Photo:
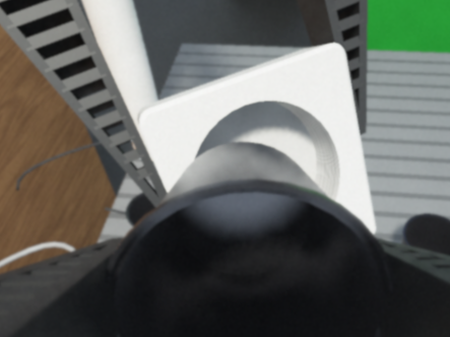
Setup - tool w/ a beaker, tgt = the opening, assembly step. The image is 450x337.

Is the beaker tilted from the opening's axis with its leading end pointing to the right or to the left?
right
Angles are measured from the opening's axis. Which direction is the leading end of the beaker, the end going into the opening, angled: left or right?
right
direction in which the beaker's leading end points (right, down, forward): [-0.05, -0.52, 0.85]
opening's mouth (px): (268, 185)
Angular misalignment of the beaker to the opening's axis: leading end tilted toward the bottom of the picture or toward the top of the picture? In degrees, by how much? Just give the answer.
up, 7°
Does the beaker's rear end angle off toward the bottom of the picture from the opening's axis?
yes
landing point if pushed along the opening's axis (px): (228, 197)
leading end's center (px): (244, 214)
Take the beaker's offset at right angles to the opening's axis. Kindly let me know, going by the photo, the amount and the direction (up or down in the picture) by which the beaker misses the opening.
Down, 3.9 mm
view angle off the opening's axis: 22°
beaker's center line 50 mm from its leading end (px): (249, 302)
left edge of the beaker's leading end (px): (171, 213)
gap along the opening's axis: 23.6 mm
